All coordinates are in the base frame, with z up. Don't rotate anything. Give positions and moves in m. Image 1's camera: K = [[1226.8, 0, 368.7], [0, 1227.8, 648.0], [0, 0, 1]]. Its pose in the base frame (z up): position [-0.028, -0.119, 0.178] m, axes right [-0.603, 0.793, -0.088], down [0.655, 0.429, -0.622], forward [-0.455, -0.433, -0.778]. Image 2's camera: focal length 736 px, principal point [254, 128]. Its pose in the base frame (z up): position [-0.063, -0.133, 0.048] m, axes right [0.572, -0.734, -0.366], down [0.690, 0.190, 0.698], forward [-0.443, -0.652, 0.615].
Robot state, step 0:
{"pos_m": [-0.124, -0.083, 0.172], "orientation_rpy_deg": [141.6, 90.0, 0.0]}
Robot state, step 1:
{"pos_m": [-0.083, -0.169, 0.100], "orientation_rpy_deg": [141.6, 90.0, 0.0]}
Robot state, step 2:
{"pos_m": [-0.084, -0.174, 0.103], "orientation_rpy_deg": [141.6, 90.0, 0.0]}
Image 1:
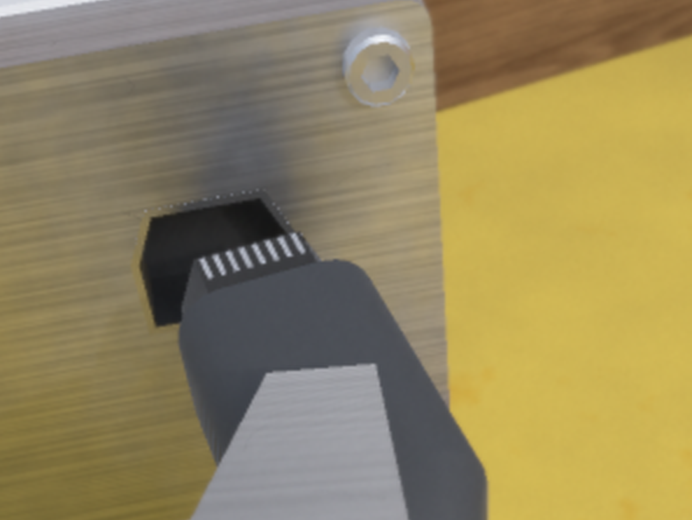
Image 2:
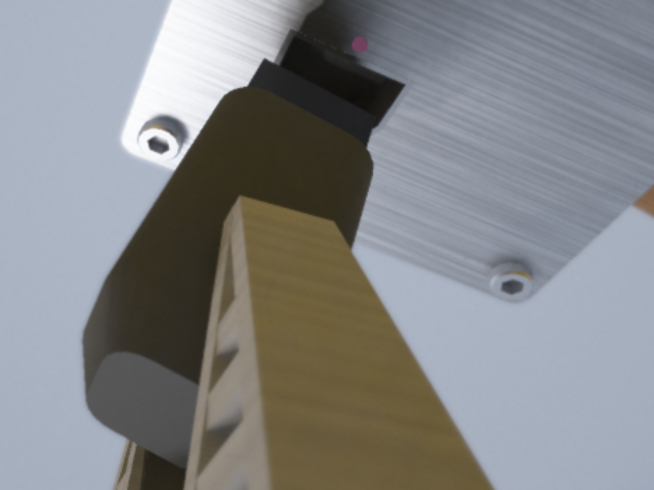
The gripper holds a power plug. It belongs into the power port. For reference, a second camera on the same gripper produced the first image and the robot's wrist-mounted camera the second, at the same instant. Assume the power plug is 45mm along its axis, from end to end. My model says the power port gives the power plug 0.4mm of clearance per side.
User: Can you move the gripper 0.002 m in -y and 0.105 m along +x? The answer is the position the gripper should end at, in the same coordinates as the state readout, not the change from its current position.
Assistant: [0.021, -0.176, 0.103]

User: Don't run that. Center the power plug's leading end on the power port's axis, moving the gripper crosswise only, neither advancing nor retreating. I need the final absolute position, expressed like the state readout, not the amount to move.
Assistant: [-0.082, -0.176, 0.103]

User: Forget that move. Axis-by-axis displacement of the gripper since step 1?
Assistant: [-0.001, -0.005, 0.003]
